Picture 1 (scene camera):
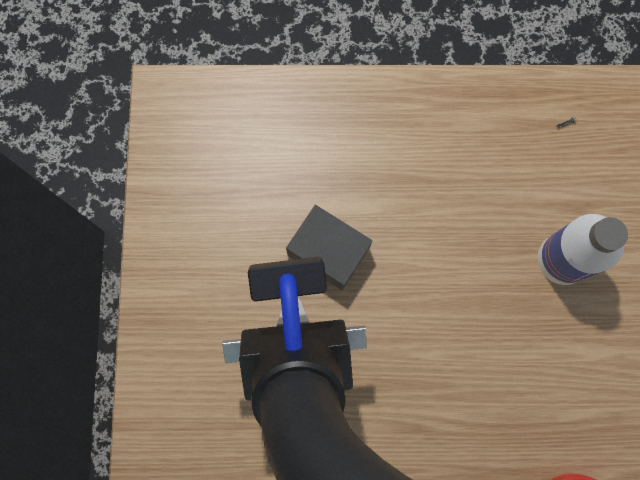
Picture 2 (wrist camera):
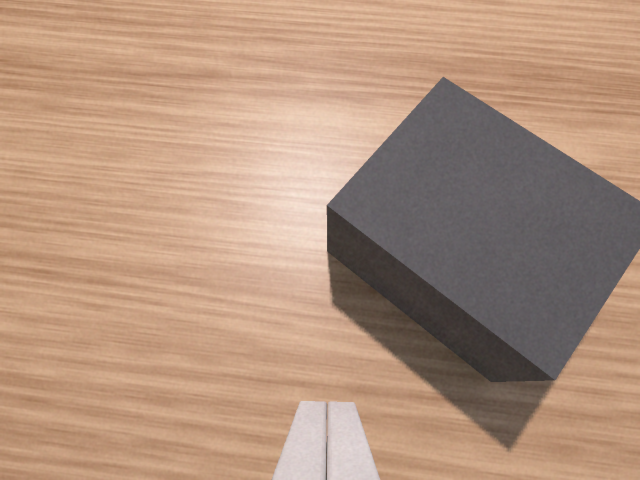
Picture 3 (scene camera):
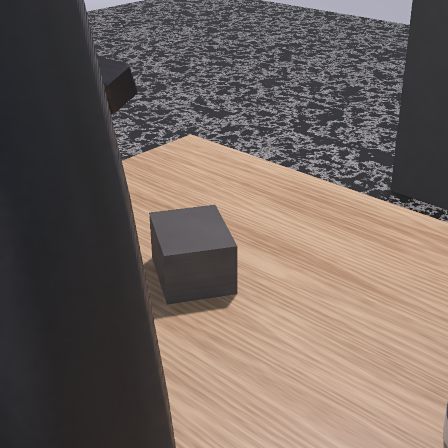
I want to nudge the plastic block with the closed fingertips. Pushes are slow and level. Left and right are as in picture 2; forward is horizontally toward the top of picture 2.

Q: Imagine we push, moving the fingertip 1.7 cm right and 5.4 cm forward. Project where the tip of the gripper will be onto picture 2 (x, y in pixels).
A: [381, 229]

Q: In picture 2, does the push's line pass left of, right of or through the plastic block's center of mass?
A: Left of it

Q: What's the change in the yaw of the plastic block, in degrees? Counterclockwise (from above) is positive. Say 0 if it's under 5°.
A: -22
